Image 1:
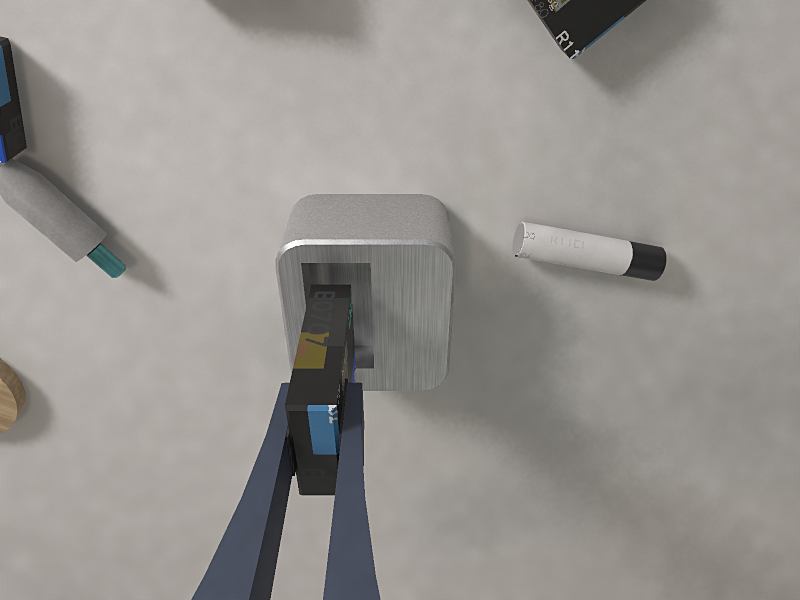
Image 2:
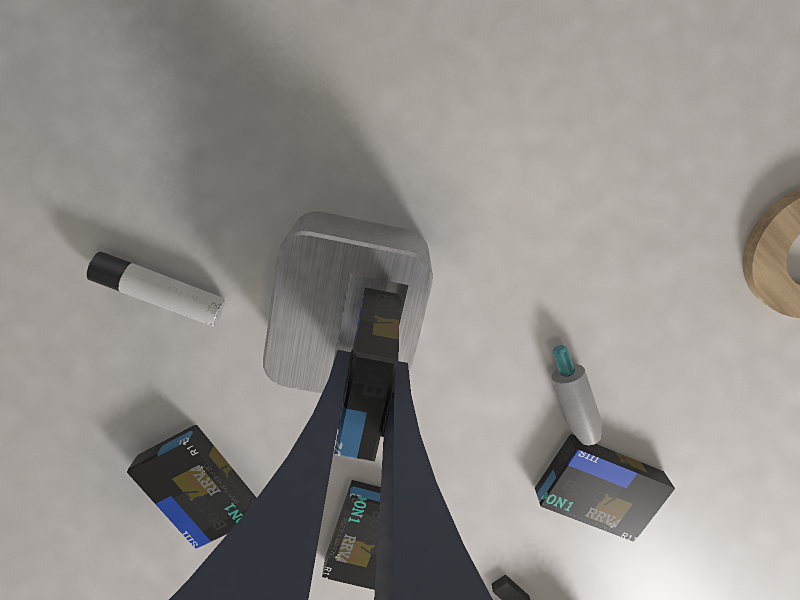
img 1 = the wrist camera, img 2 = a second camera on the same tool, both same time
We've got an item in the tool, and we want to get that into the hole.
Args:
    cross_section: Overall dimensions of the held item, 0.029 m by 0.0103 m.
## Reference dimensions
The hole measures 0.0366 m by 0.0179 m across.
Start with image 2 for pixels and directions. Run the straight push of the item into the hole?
Yes. It's lined up and straight, so slide it straight in.
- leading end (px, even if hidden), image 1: (335, 326)
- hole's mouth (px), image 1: (340, 319)
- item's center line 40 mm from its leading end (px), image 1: (318, 439)
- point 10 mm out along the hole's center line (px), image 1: (336, 342)
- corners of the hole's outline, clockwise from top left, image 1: (300, 263), (370, 263), (374, 368), (313, 368)
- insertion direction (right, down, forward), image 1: [0.00, -0.58, 0.81]
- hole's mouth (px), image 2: (368, 333)
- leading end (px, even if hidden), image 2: (372, 332)
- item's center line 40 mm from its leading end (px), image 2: (365, 400)
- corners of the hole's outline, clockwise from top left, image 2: (350, 273), (408, 285), (384, 388), (330, 378)
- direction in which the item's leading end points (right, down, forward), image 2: [0.00, -0.36, 0.93]
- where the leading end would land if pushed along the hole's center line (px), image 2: (373, 330)
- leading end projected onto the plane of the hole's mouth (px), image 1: (335, 322)
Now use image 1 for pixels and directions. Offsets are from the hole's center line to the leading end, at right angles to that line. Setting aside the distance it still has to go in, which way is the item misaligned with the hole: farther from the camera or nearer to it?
Farther
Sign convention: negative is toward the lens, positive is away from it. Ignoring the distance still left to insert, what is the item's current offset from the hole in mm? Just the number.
1
